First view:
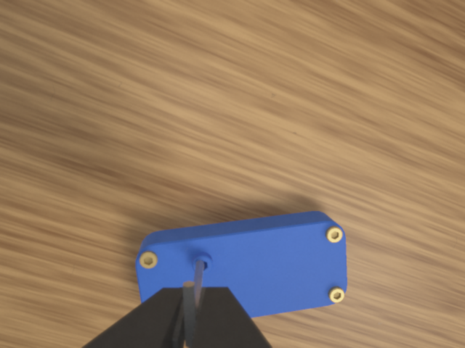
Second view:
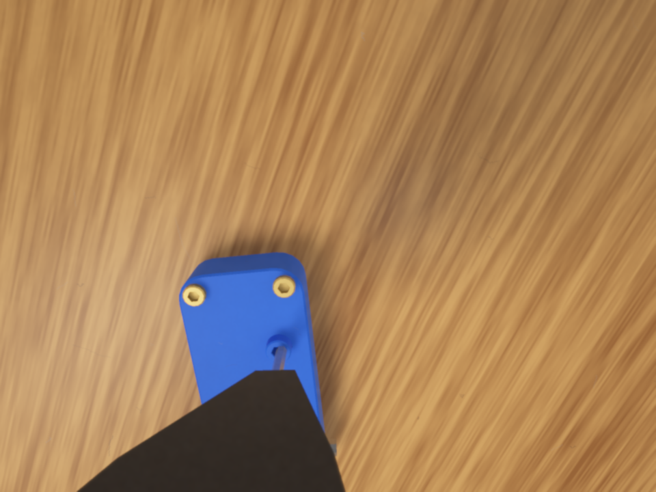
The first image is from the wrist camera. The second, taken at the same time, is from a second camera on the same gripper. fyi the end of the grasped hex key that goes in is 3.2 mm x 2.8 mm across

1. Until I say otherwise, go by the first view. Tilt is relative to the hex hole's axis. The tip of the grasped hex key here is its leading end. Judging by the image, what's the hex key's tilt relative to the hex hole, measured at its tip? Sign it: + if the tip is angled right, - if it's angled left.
4.8°
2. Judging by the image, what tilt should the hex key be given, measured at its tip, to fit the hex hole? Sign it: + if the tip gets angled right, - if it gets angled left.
-4.8°
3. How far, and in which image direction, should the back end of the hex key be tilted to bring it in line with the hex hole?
4.8° to the right
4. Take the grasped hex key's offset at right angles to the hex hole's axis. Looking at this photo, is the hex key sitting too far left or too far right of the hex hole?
It's sitting too far left.
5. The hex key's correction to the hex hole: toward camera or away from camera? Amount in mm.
Away from camera, 1 mm.
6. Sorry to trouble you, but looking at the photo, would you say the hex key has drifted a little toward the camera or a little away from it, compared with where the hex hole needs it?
toward
